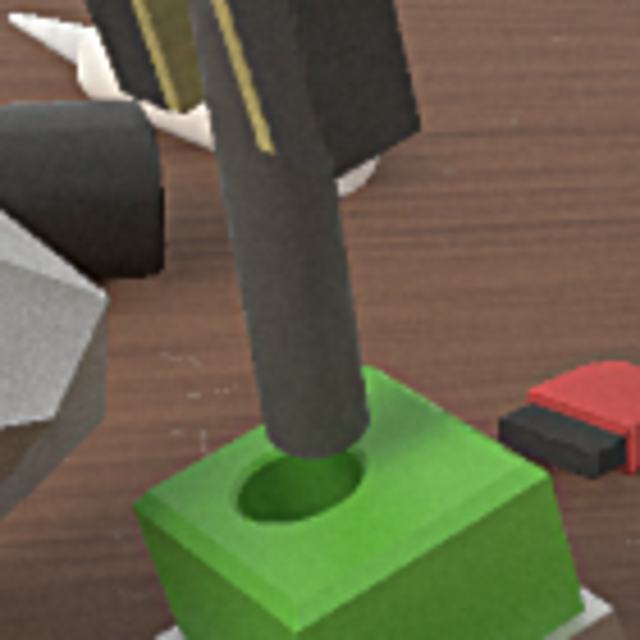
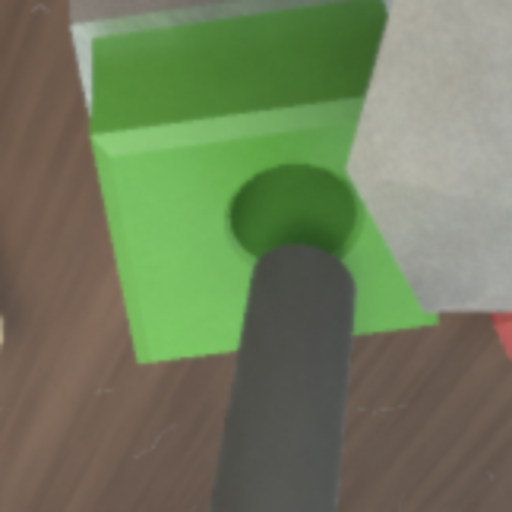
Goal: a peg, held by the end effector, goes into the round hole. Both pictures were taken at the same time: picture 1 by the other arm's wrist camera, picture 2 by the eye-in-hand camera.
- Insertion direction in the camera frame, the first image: [0.17, 0.82, 0.54]
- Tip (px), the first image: [317, 421]
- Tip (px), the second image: [303, 285]
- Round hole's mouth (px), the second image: [294, 220]

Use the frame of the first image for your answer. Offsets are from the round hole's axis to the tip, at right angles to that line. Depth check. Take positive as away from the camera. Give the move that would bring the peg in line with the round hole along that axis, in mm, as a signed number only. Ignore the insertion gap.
-1
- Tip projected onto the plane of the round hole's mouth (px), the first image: [330, 462]

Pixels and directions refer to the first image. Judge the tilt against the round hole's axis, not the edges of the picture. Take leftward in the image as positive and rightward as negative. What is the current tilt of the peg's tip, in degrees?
6°

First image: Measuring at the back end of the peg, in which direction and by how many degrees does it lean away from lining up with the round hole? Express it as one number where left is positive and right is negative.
-6°

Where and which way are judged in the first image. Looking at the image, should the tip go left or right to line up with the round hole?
Left
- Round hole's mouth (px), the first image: [298, 480]
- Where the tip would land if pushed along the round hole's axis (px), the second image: [296, 250]
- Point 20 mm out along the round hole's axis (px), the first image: [249, 333]

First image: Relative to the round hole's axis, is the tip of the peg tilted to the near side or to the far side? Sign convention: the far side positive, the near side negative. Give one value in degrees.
12
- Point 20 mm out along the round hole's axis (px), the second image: [318, 354]
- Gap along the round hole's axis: 6 mm
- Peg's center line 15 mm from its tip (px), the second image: [288, 395]
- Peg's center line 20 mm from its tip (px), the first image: [295, 288]
